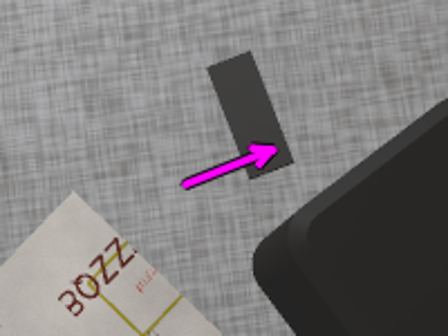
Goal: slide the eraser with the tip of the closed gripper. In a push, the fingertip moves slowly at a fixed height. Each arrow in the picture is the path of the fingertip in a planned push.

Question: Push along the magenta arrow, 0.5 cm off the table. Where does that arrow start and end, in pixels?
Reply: From [185, 184] to [272, 149]

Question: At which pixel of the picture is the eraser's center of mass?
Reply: [250, 115]

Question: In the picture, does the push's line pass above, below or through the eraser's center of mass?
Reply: Below it

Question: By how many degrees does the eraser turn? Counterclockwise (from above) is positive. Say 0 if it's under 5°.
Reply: 33
